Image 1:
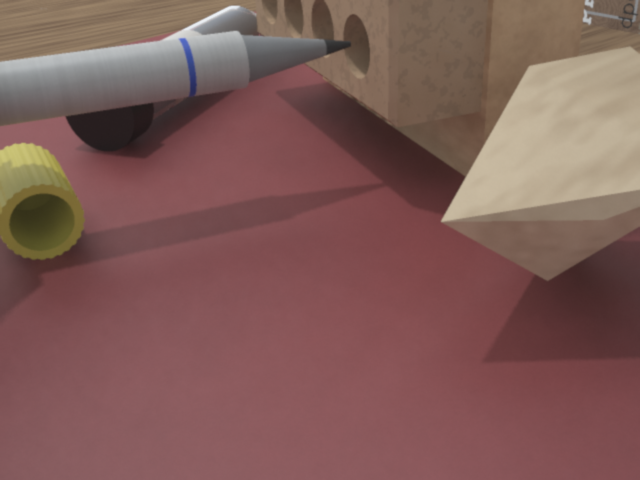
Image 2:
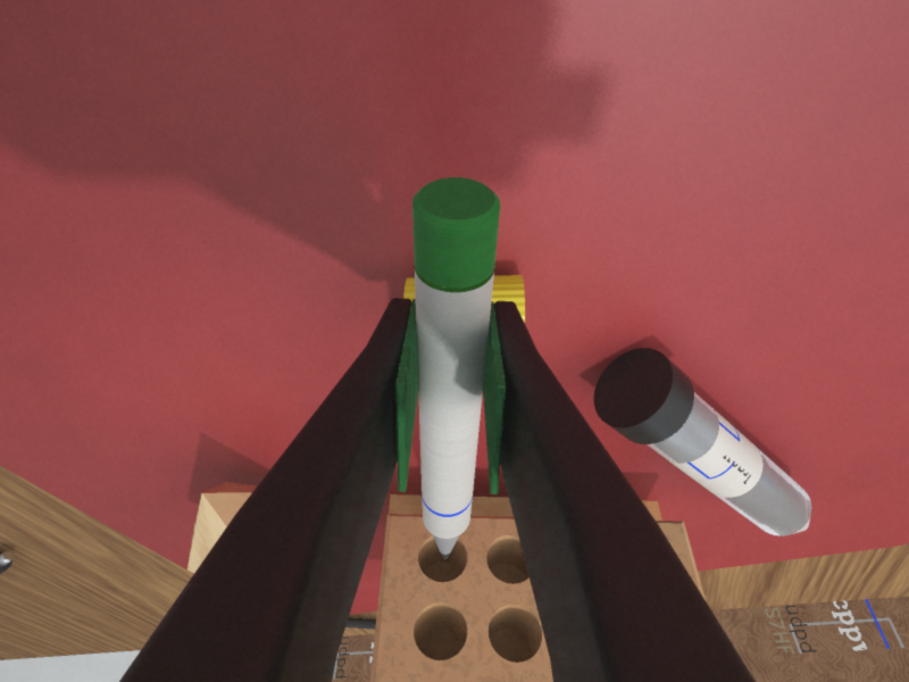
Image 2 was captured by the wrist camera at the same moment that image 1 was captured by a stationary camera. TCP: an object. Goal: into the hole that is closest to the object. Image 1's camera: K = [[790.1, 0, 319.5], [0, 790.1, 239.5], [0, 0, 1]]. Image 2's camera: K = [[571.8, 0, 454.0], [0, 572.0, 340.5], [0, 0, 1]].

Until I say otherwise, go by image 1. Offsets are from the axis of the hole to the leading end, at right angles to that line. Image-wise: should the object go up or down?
Down
